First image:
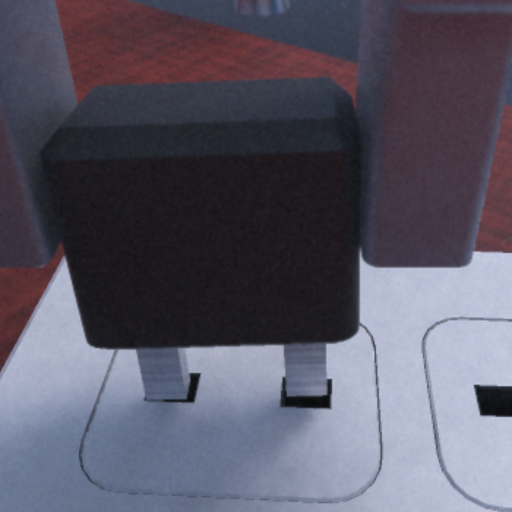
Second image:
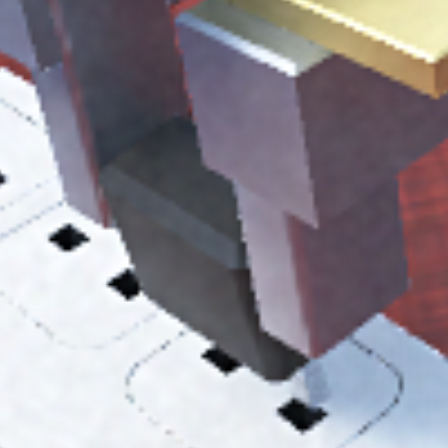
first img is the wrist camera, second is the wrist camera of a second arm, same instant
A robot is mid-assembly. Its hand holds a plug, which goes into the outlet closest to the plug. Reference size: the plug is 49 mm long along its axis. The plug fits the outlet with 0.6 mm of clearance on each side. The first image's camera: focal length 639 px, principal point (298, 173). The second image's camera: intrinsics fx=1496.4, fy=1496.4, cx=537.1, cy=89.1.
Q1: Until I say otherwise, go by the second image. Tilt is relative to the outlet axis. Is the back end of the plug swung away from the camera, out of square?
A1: No
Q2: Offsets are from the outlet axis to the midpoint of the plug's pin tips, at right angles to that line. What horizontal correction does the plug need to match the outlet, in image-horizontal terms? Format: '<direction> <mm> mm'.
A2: left 1.7 mm
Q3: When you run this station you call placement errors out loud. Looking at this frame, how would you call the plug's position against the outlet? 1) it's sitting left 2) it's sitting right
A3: 2
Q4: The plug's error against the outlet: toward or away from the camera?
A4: Away
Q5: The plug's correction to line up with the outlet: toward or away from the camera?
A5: Toward
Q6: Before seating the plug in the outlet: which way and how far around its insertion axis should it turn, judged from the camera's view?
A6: clockwise 3°
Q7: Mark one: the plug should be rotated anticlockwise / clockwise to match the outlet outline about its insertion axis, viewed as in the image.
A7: clockwise
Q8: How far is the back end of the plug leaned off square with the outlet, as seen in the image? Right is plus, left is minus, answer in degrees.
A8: -4°
